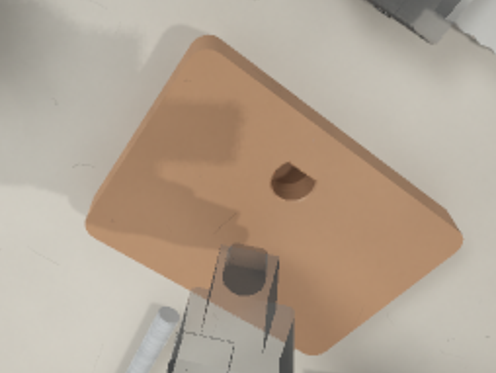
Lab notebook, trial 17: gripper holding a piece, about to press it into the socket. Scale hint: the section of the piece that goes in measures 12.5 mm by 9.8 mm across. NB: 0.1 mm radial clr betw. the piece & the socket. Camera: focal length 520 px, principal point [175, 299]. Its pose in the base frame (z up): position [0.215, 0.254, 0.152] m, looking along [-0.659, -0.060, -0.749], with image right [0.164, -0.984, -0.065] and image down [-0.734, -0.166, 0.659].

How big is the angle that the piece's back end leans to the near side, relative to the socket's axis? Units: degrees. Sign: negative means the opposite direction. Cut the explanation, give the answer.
7
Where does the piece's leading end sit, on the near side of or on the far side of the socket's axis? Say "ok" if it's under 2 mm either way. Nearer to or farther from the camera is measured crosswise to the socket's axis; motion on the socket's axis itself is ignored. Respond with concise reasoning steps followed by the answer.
Tip at [247, 254], socket at [293, 182]
Gap along the axis ≈ 7.8 mm
Pushed straight in, it lands at [246, 239]
Its miss has a component of 48.9 px to the far side
Scale that way ≈ 2.79 px/mm
Offset = 48.9 / 2.79 = 17.5 mm
Final answer: far side
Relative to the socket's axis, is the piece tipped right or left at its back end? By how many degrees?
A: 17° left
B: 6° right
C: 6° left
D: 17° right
C
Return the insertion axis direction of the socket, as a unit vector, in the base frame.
[0.00, 0.00, -1.00]
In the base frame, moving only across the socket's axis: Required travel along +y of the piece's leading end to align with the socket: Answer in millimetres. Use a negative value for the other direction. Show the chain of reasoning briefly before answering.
Move right ≈ 16.2 mm, along [0.38, -0.92, 0.00]
Move to the far side ≈ -17.5 mm, along [-0.92, -0.38, 0.00]
y: 16.2 × -0.92 + -17.5 × -0.38 = -8.3 mm
Final answer: -8.3
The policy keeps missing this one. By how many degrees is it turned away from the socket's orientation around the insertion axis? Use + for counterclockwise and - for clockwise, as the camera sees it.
27°
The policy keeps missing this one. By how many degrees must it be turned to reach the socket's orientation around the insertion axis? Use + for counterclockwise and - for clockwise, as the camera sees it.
-27°
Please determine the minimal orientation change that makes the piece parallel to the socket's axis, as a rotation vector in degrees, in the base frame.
[8, -5, 0]
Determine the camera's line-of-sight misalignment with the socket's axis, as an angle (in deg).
30
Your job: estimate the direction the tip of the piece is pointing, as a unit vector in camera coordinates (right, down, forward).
[0.19, -0.57, 0.80]
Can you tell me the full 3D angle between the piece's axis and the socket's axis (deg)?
9
